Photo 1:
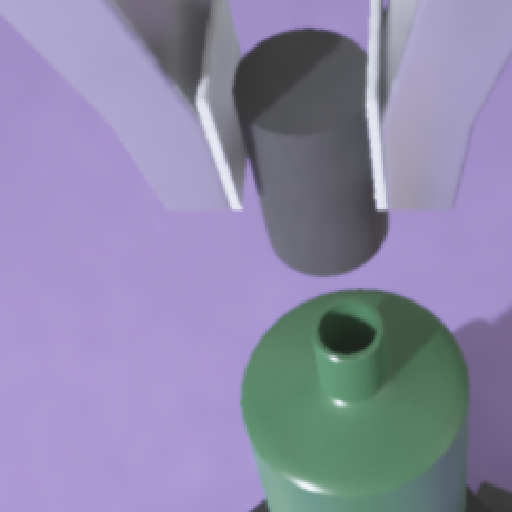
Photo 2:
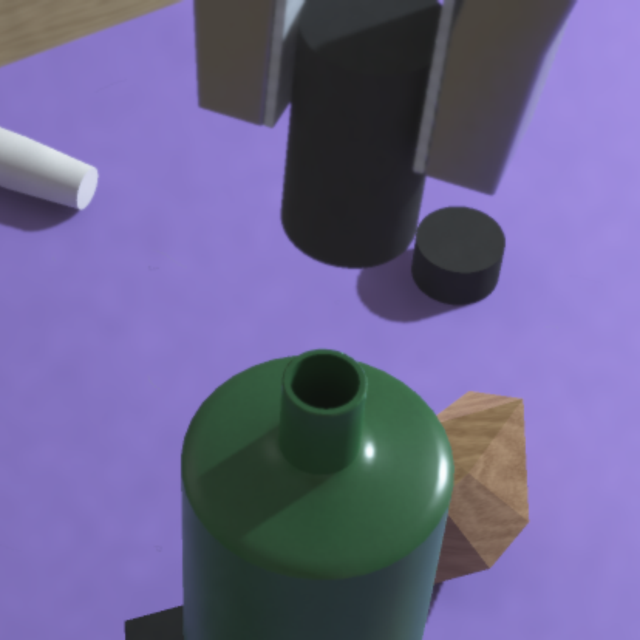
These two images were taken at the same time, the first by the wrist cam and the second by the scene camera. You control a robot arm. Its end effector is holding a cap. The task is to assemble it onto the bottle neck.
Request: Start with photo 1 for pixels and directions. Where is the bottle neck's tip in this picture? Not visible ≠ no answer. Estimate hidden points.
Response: (348, 328)
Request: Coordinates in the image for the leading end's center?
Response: (328, 225)
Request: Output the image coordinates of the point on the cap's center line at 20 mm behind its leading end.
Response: (312, 133)
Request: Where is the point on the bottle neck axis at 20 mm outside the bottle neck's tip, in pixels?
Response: (339, 256)
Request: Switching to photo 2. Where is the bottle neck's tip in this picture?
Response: (324, 381)
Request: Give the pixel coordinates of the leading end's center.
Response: (348, 219)
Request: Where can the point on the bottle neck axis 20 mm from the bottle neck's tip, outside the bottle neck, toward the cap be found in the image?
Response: (333, 283)
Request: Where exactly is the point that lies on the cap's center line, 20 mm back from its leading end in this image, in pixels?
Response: (365, 94)
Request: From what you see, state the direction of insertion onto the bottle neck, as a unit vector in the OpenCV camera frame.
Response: [-0.02, 0.61, 0.79]
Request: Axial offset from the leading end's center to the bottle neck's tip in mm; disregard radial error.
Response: 30.0 mm
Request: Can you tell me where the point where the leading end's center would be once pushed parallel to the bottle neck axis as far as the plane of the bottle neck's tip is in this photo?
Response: (333, 372)
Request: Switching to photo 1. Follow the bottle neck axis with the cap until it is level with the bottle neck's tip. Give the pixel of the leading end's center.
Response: (343, 338)
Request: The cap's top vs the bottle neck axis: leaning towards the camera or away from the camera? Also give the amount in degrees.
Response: 1.6° towards
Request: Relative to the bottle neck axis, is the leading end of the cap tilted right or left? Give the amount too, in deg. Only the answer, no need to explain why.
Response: 1.4° right
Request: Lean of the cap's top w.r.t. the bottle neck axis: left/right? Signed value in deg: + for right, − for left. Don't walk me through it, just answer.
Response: -1.4
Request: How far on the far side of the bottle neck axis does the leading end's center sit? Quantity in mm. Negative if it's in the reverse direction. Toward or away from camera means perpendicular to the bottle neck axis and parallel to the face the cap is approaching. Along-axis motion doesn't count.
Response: -1.7
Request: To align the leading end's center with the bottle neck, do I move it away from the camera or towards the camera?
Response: Away
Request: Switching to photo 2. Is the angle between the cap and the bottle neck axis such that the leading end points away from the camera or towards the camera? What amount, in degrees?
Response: 1.4° towards
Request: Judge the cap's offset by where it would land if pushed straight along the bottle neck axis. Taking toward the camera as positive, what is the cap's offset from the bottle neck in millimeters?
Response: -1.5 mm
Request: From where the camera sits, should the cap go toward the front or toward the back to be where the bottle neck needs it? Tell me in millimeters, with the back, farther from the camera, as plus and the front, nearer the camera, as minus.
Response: -1.5 mm
